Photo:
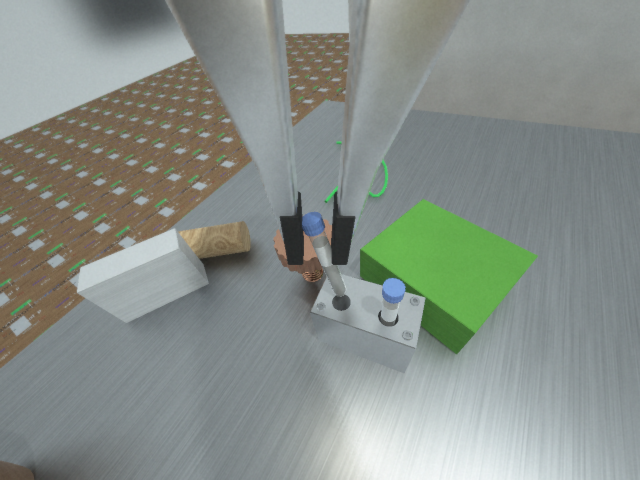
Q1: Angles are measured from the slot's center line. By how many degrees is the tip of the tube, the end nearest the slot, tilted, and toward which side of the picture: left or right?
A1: 10° to the right
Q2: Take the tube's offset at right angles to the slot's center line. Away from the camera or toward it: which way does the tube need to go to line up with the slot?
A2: toward
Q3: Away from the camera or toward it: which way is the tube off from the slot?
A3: away
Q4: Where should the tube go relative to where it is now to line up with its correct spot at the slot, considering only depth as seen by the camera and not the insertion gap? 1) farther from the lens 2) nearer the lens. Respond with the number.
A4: 2
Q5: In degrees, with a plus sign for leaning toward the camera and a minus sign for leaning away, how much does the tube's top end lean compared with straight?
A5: -6°
